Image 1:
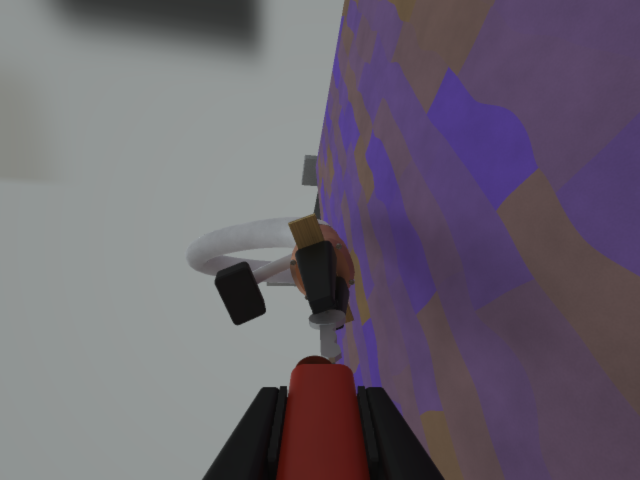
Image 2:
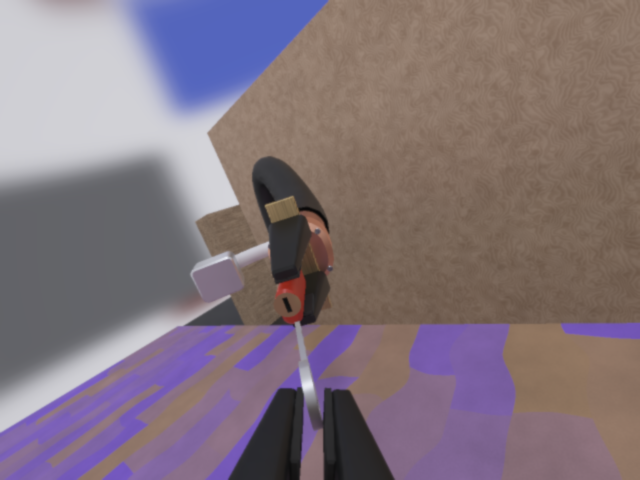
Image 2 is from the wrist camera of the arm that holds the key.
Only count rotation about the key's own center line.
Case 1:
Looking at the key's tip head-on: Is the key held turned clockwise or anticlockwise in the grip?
Clockwise

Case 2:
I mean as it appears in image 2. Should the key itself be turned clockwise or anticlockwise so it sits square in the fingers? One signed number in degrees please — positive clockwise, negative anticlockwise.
14.1

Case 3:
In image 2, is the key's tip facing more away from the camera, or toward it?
Away

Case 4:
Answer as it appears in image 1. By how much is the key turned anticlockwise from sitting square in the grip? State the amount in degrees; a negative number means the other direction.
-14.1

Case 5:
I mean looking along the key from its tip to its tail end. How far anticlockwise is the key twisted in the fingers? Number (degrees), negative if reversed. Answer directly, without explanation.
-14.1
